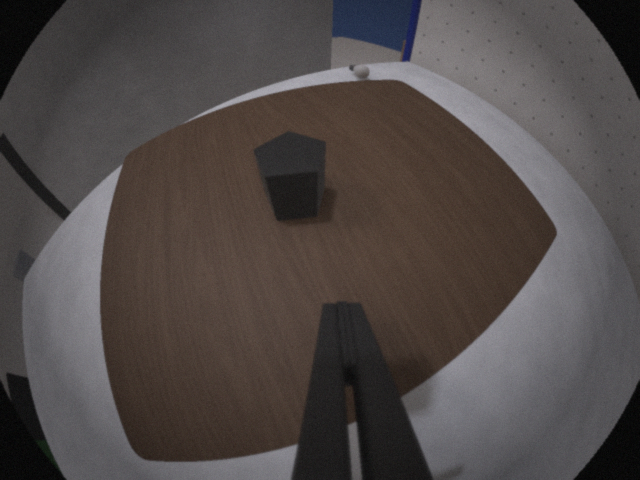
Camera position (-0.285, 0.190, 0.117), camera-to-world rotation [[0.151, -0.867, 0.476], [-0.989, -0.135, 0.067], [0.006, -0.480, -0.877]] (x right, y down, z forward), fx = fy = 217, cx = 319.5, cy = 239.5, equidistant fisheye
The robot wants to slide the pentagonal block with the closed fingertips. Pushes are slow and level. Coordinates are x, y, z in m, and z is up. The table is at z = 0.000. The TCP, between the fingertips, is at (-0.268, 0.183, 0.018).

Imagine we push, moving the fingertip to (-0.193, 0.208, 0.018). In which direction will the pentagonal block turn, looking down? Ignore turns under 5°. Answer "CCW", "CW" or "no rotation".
CCW

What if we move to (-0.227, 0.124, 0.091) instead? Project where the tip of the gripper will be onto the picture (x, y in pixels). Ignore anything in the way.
(533, 156)
